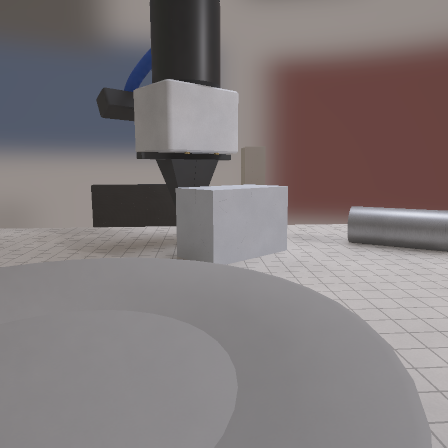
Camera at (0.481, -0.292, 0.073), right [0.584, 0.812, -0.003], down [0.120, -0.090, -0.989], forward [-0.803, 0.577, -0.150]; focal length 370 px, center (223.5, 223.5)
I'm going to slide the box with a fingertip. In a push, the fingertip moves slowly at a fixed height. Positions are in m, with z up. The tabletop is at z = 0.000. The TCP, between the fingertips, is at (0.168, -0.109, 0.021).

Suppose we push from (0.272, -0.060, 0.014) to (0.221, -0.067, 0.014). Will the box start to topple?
No
